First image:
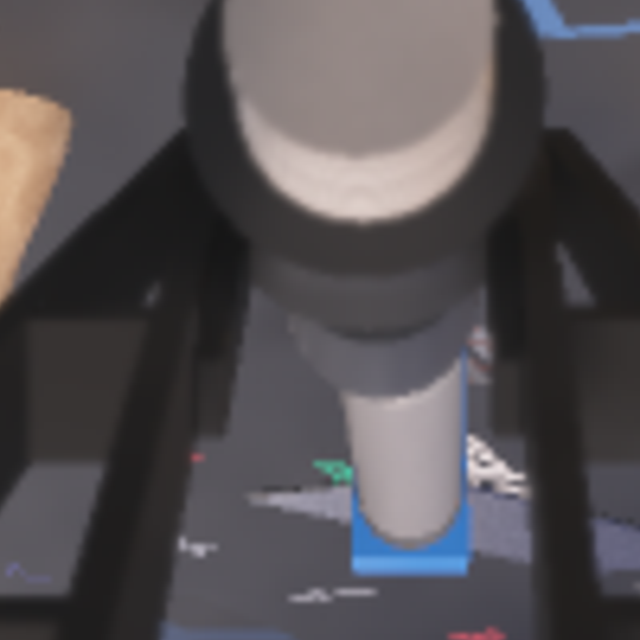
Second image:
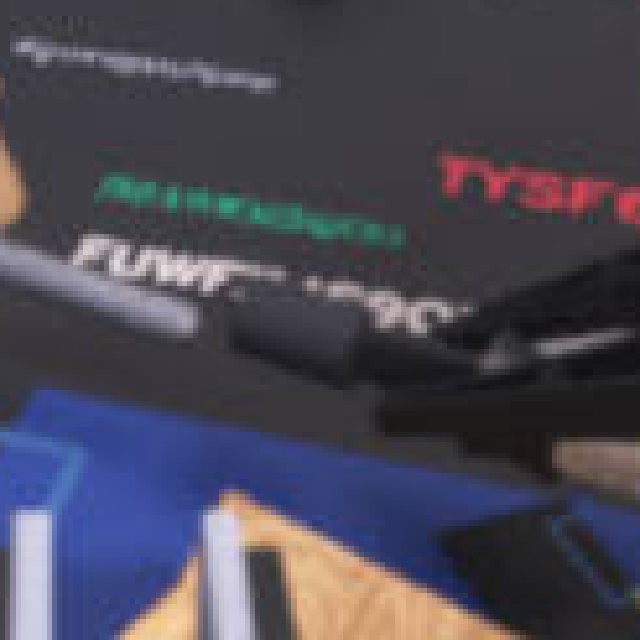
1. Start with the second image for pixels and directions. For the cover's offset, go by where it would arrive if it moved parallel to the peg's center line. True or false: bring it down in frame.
True
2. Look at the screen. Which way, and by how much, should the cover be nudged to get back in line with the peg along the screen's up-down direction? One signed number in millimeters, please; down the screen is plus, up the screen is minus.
+5 mm
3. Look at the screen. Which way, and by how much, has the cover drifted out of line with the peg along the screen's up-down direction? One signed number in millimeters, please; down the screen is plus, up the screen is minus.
-5 mm
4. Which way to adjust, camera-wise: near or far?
Far.
